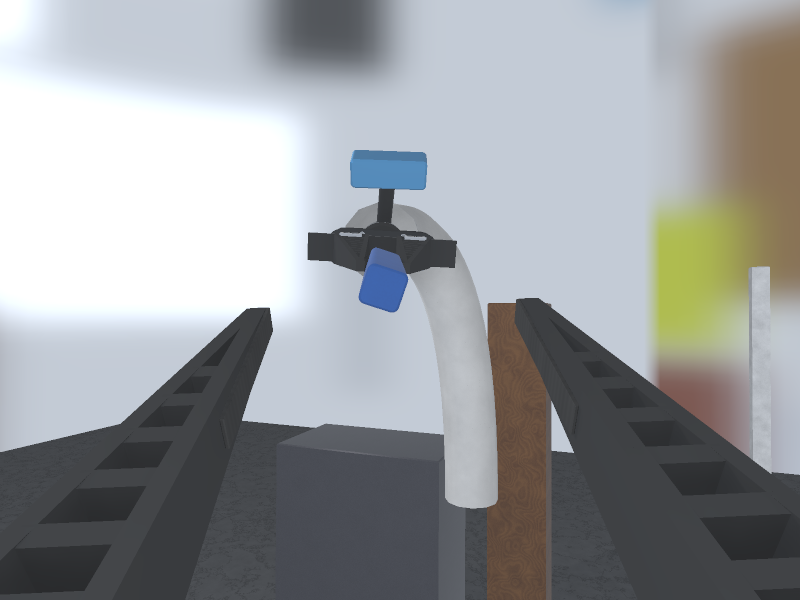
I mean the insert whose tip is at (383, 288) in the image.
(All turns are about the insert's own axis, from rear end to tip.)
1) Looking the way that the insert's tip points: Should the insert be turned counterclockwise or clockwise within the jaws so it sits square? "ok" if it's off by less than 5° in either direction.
clockwise

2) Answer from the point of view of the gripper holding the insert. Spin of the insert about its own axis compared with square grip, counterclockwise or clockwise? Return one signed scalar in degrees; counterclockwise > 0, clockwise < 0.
15

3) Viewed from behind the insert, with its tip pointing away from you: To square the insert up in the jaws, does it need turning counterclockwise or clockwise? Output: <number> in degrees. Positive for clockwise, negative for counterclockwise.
15

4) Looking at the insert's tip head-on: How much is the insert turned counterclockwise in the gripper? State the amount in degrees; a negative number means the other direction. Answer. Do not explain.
-15
